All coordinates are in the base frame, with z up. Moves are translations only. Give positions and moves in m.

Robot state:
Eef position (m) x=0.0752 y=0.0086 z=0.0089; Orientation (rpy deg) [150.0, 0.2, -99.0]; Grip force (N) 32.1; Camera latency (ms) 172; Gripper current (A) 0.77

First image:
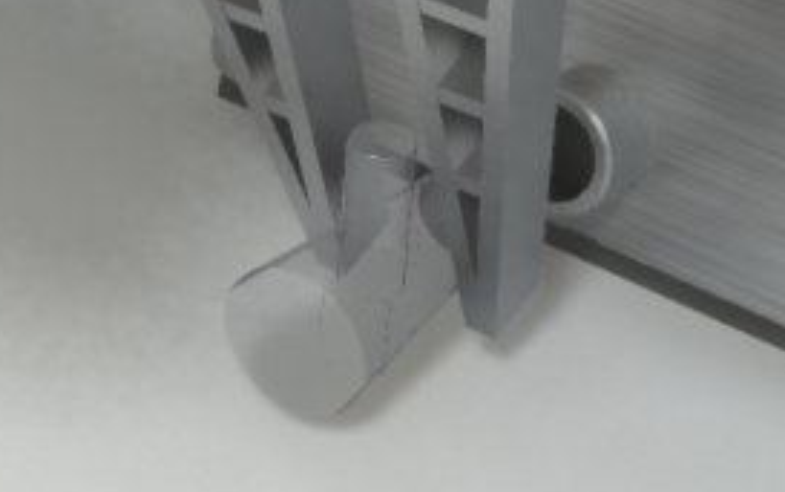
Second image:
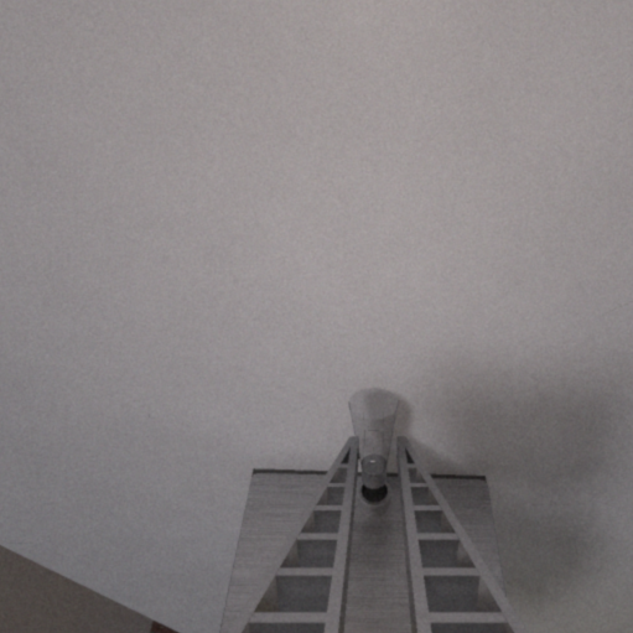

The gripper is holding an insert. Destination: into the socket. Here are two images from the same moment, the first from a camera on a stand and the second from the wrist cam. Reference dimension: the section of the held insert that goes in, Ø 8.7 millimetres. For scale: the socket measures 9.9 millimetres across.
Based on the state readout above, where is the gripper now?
x=0.0752 y=0.0086 z=0.0089
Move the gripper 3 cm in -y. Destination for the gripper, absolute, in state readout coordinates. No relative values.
x=0.0752 y=-0.0214 z=0.0089
